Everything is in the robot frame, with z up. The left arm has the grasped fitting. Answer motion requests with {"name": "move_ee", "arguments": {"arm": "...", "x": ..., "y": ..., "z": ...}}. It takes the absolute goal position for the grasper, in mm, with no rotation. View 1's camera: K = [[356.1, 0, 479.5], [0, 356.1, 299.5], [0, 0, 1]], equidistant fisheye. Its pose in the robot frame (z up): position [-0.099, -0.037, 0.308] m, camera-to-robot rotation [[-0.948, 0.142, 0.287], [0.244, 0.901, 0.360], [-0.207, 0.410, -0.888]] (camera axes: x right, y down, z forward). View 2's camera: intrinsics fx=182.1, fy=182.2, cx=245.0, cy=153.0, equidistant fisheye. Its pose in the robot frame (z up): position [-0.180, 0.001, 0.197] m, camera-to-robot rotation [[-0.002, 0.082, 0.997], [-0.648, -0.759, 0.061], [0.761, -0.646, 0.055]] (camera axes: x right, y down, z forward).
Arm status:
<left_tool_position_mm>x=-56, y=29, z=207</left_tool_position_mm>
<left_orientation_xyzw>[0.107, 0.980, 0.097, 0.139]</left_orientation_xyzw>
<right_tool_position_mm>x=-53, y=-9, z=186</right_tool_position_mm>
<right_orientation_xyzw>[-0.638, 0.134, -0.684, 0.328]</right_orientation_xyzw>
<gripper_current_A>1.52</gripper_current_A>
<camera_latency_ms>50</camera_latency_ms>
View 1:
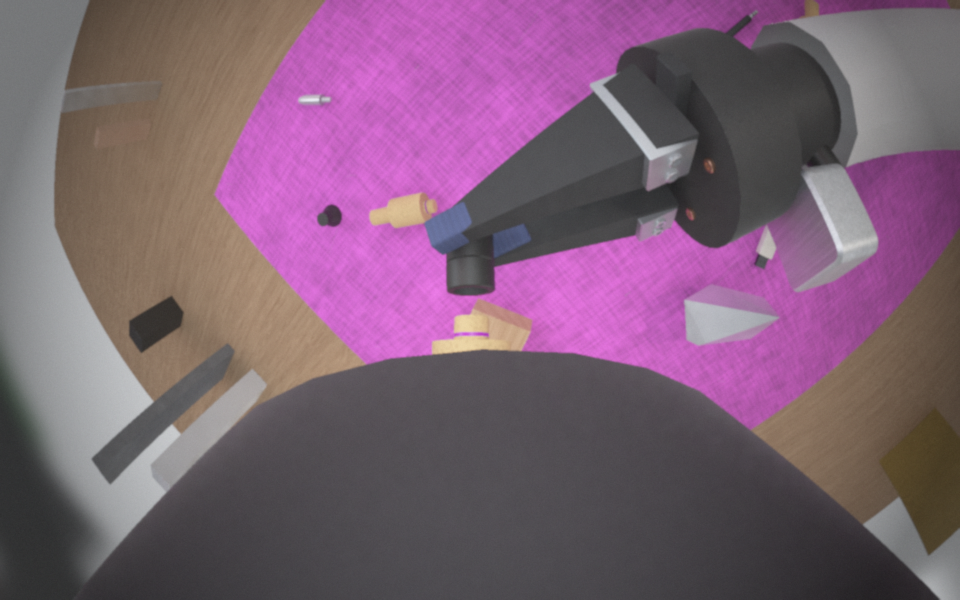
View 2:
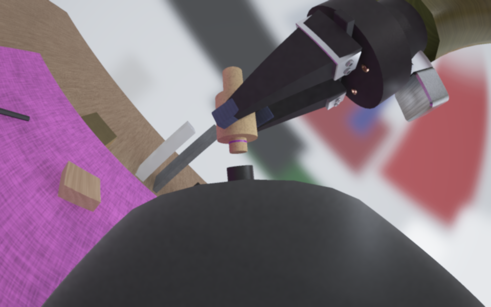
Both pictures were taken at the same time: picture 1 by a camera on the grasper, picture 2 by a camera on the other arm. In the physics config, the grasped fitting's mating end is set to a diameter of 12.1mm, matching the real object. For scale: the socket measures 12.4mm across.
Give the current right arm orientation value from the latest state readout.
[-0.638, 0.134, -0.684, 0.328]
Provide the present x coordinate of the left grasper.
-56
